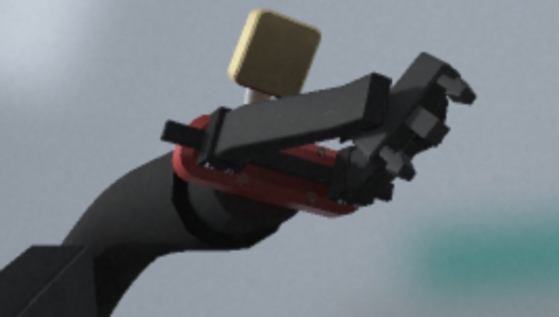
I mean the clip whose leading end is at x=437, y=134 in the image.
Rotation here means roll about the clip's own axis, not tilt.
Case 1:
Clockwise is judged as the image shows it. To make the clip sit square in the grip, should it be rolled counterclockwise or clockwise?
Counterclockwise
